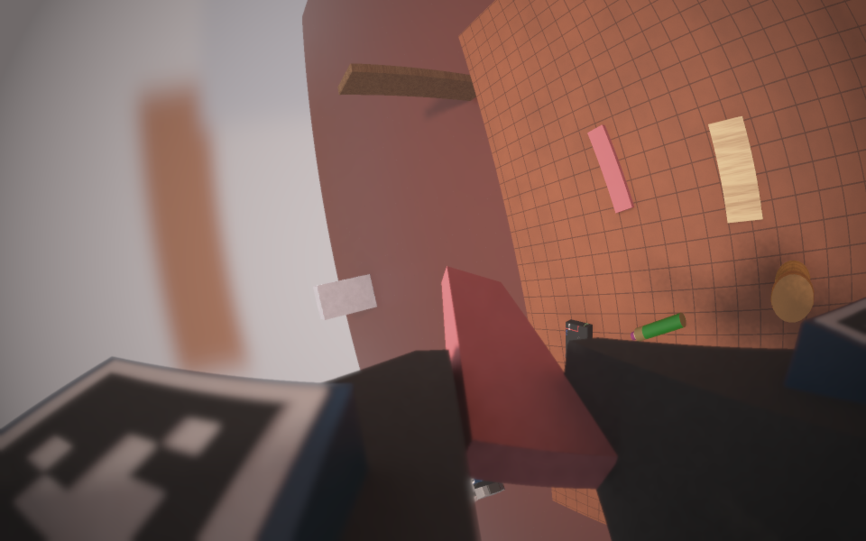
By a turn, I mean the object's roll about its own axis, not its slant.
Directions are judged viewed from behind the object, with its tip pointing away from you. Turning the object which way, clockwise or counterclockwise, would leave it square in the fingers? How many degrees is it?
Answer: 19.2 deg counterclockwise
